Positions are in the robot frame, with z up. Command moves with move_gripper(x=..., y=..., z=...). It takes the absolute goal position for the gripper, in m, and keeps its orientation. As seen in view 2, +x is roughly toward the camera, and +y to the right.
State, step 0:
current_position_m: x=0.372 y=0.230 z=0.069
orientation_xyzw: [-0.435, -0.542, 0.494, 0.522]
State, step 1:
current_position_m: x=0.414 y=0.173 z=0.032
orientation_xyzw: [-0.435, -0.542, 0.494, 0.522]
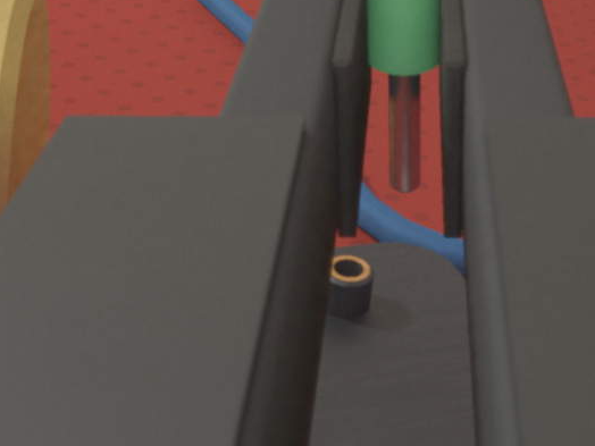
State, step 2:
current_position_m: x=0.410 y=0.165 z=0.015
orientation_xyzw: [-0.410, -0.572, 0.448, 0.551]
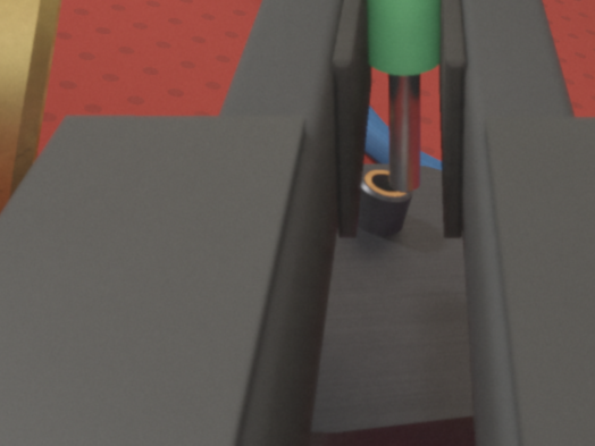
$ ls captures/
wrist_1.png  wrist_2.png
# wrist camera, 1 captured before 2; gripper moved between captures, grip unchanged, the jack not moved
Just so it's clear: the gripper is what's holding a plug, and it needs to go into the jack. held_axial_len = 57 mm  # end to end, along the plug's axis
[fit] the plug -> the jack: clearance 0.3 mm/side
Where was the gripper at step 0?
x=0.372 y=0.230 z=0.069
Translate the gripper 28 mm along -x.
move_gripper(x=0.382, y=0.165, z=0.015)
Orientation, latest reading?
[-0.410, -0.572, 0.448, 0.551]
